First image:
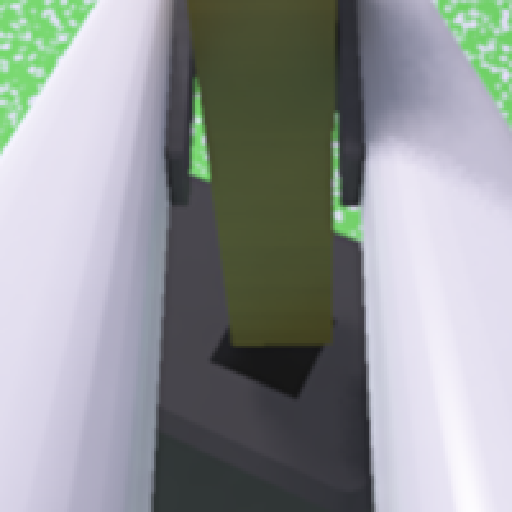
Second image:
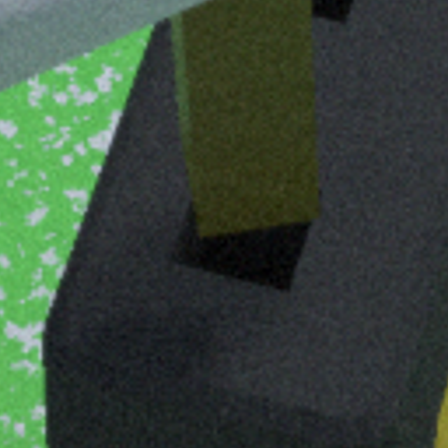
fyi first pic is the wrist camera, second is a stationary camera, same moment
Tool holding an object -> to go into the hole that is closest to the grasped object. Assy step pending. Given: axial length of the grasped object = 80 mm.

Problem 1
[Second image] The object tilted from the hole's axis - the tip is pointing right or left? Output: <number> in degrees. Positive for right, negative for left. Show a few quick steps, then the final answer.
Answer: Tip at [249, 177]
20 mm back along its center line: [240, 39]
If it were straight, that would be at [253, 43]
The difference has a component of 12.9 px left
At about 12.2 px/mm, that's 12.9 / 12.2 = 1.1 mm
Its top leans asin(1.1 / 20) = 3° that way, so its tip points right
=> 3
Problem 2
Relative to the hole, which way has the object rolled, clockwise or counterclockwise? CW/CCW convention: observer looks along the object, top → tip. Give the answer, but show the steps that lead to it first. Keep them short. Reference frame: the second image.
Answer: Across its tip, its midline runs from [190, 187] to [309, 168]
Matched to the hole, that would run from [191, 165] to [308, 190]
So it's rolled about 26° counterclockwise
=> Counterclockwise
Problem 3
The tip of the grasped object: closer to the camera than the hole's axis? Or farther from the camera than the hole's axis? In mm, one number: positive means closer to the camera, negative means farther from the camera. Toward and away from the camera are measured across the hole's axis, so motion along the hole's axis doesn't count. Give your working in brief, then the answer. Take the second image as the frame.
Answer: The second image: tip at [249, 177], hole at [245, 226]
The first image: tip at [282, 299], hole at [273, 340]
Let g be the gap along the axis, d the offset away from the second image's camera, and s the offset to the right in the second image
s ≈ 0.2 mm
In the second image it looks 4.1 mm out along the axis: 0.54 g + 0.84 d = 4.1
In the first image it looks 1.0 mm across the axis (right is positive): -0.98 d + 0.2 s = 1.0
Solving: g = 9.1 mm, d = -1.0 mm
=> 1.0
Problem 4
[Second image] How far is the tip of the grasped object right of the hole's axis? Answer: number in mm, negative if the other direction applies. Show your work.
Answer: Tip at [249, 177], hole at [245, 226]
Gap along the axis ≈ 9.1 mm
Pushed straight in, it lands at [248, 235]
Its miss has a component of 2.6 px right
Scale that way ≈ 11.43 px/mm
Offset = 2.6 / 11.43 = 0.2 mm
=> 0.2
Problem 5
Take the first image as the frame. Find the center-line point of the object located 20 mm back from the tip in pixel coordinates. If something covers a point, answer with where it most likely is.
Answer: [276, 202]
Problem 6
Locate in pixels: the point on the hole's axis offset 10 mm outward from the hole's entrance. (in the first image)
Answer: [273, 295]
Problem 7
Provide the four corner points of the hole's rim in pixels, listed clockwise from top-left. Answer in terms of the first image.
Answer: [251, 284], [337, 320], [297, 400], [208, 361]
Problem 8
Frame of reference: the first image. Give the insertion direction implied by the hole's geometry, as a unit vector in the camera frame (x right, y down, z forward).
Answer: [0.02, 0.63, 0.78]
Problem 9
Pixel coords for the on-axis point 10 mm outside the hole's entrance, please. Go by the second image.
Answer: [247, 162]
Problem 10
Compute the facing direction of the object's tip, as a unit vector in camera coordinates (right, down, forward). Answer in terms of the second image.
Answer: [0.03, 0.62, 0.78]
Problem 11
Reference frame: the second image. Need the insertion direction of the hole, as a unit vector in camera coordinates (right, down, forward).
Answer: [-0.02, 0.61, 0.79]
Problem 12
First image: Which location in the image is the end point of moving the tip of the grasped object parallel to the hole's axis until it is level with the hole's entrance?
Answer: [282, 340]
